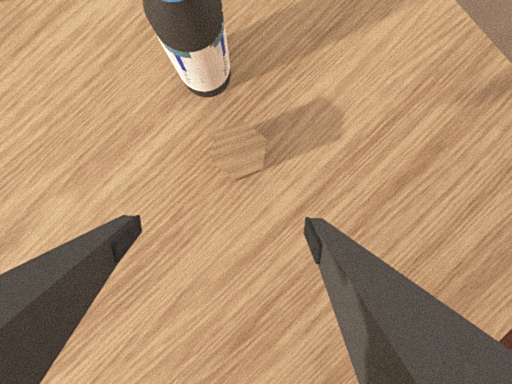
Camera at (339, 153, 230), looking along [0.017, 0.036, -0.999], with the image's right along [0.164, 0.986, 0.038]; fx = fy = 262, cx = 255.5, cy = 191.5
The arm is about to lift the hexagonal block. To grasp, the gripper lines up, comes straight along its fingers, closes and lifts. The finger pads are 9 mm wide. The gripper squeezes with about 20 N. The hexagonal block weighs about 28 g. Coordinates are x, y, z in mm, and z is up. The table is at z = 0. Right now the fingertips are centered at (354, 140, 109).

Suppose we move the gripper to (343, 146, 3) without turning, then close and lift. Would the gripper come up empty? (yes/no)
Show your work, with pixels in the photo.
Open fingertips: (196, 194) and (282, 195)
Their height above the table: 3 mm
Way in: clear.
Between the pads: nothing. They close 9 mm to the side of it.
Answer: yes
